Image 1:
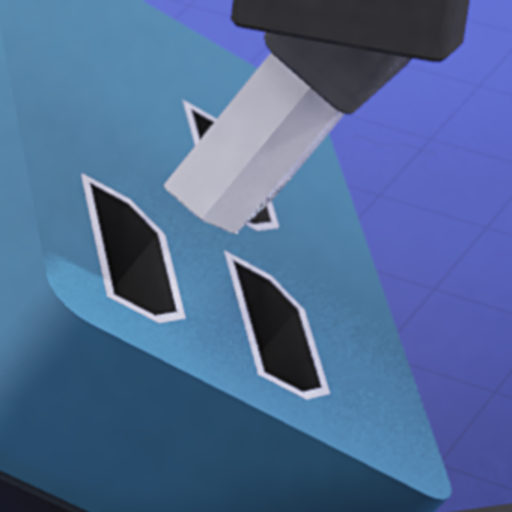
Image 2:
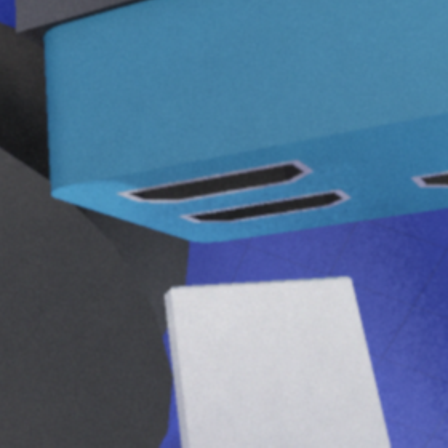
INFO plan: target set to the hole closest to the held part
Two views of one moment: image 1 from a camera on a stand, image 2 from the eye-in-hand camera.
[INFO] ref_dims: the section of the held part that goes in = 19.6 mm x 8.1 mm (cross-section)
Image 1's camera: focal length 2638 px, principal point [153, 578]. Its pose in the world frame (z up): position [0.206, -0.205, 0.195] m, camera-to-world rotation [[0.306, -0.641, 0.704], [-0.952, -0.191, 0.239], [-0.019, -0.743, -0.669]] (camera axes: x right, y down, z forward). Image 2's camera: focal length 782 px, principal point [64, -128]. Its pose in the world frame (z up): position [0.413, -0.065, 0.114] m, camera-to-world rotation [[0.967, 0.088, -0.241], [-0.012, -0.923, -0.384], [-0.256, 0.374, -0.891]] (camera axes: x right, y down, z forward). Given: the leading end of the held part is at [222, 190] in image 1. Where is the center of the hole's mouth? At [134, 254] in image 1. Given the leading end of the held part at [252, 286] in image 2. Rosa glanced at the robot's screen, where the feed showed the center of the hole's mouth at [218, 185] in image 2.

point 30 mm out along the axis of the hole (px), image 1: [318, 28]
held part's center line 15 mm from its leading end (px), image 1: [315, 77]
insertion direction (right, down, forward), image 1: [-0.59, 0.65, 0.48]
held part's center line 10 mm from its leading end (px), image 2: [270, 393]
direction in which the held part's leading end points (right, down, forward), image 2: [-0.06, -0.83, 0.56]
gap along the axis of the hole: 10.3 mm
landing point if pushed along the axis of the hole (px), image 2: [235, 189]
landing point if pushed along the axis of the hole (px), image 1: [161, 264]

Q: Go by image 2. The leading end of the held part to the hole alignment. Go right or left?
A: left

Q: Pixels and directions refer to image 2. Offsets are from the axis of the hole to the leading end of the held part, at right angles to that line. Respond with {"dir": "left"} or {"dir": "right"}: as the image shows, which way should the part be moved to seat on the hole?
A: {"dir": "left"}

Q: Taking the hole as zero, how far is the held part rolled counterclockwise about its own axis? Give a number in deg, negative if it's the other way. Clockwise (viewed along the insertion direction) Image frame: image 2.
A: -32

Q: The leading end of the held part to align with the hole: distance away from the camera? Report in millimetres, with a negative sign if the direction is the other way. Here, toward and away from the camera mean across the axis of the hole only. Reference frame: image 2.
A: -3.1

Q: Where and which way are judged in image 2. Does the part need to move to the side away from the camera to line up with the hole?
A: No
